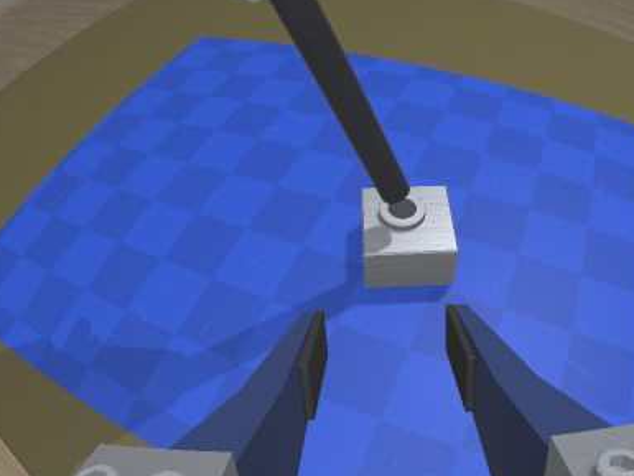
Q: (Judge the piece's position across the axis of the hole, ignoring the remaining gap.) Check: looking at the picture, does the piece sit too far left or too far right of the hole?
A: Too far left
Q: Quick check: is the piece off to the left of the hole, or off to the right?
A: It's off to the left.
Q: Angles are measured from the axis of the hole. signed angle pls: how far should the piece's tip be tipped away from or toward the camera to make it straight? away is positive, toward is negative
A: -3°
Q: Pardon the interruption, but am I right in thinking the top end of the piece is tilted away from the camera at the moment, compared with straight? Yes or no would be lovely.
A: No
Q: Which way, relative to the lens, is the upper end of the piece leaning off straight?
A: Toward the lens
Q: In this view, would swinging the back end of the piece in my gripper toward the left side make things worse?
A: Yes
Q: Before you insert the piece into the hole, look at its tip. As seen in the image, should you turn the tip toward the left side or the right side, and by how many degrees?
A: The left side, 20 degrees
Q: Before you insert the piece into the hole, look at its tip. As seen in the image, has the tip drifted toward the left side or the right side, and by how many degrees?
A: The right side, 20 degrees
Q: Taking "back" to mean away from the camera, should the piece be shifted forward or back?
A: back
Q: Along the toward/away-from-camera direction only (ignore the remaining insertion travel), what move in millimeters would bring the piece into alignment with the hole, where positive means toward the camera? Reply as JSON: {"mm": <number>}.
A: {"mm": -7}
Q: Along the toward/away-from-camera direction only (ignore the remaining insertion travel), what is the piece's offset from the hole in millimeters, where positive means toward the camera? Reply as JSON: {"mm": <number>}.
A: {"mm": 7}
